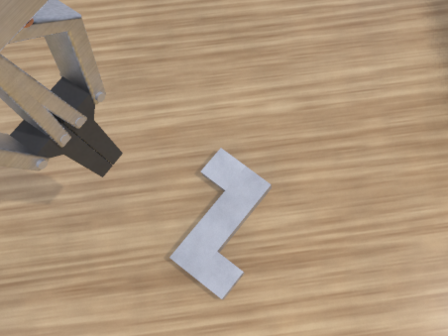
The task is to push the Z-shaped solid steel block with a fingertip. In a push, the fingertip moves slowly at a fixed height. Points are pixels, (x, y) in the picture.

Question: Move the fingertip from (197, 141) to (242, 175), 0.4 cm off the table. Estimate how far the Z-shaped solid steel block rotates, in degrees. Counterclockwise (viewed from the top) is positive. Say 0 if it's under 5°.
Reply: -22
